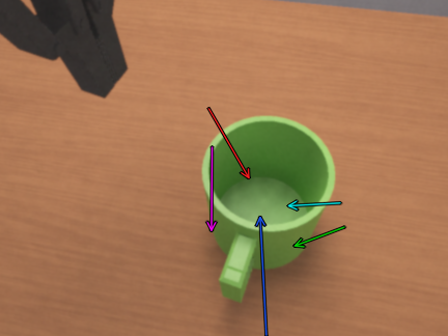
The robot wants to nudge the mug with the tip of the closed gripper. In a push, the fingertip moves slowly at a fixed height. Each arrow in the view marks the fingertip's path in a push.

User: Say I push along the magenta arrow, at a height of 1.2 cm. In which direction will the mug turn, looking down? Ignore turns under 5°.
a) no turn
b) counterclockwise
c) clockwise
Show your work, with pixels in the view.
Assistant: The push goes from (212, 146) to (211, 230).
In the view, it goes mostly down.
The center of mass is at (261, 209). Projected to the push's height, it's at (259, 220).
The push's line passes left of the center of mass.
Pushing down, left of the center of mass, turns it counterclockwise.
Answer: b
